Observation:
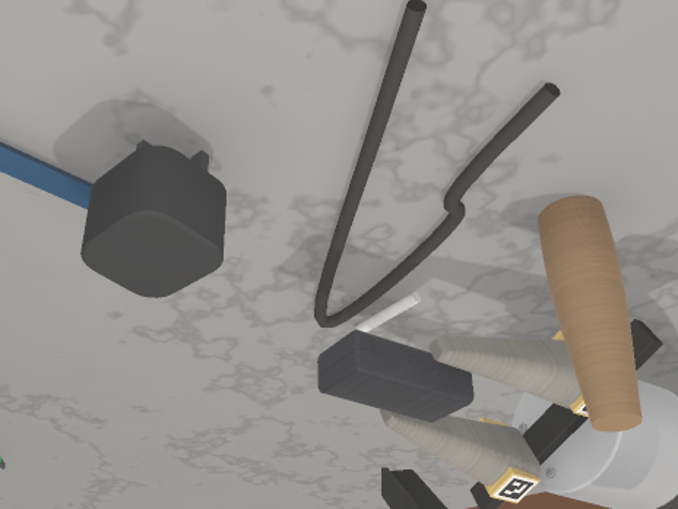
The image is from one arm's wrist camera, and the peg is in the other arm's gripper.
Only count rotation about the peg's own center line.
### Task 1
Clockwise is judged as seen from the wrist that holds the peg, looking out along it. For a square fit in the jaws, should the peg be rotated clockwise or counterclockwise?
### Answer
Clockwise
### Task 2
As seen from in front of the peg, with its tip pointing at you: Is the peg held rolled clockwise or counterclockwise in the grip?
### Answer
Clockwise
